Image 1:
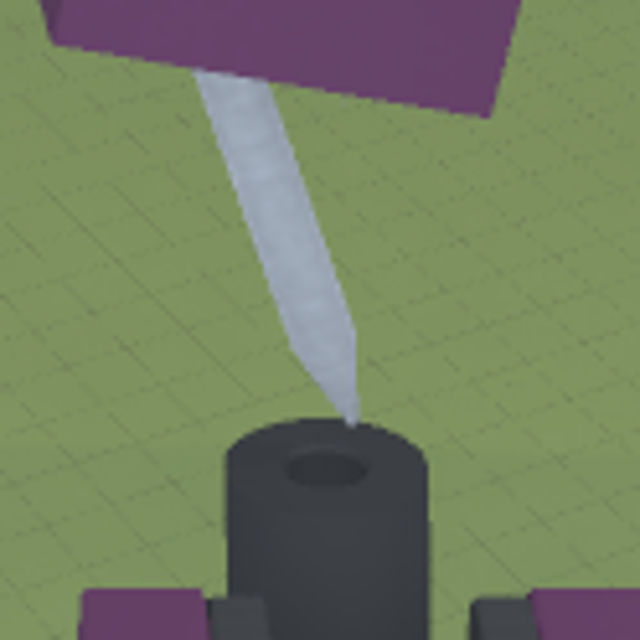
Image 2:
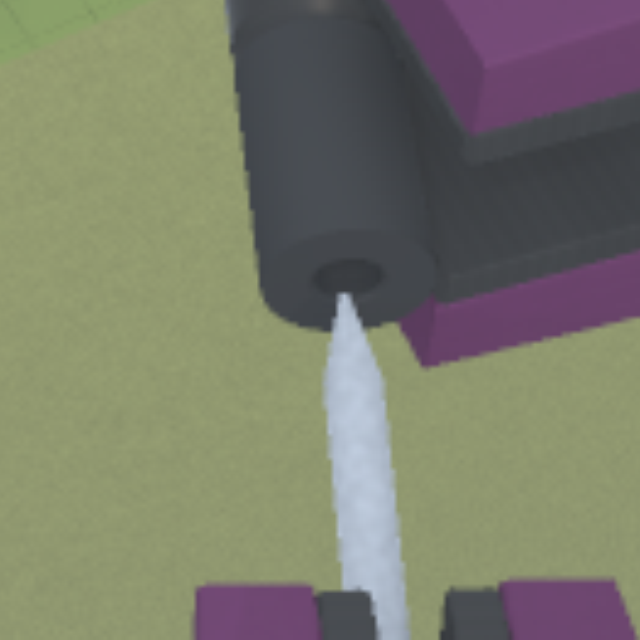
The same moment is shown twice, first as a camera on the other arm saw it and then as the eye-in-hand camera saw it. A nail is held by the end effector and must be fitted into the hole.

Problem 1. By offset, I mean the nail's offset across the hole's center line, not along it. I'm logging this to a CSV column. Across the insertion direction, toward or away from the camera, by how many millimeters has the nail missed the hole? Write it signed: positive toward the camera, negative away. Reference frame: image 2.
1.4

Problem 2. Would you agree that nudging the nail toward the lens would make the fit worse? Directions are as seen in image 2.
Yes

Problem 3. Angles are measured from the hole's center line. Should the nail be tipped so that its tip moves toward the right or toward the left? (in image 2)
Its tip should move toward the left.

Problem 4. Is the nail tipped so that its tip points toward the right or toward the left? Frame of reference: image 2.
Its tip points toward the right.

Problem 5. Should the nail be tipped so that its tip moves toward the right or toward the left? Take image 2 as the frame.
Its tip should move toward the left.

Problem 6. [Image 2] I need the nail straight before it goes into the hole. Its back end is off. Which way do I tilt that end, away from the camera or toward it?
Toward the camera.

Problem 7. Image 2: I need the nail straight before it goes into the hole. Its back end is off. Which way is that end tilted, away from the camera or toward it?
Away from the camera.
